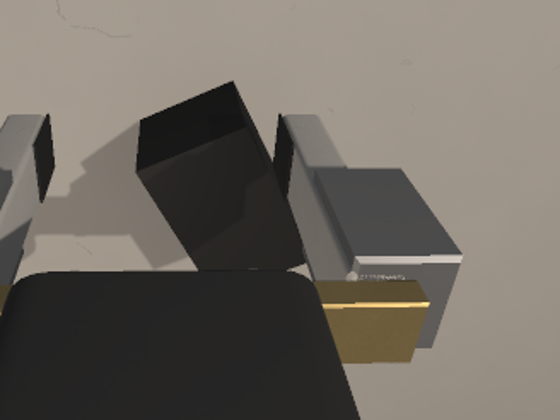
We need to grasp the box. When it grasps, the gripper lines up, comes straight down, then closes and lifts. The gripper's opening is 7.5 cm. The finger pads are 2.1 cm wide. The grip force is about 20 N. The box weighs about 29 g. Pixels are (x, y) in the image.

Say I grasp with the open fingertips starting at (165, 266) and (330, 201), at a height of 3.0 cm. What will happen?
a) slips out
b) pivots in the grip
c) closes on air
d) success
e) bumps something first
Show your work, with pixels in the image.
Way in: clear.
The fingers overlap it by 0.5 cm from their tips.
Width at the pads: 4.4 cm
Once gripped, the pads press on it head-on.
Weight: about 29 g
Center of mass: (223, 188), 1.6 cm horizontally from the middle of where it's gripped
The pads can hold that.
Answer: d
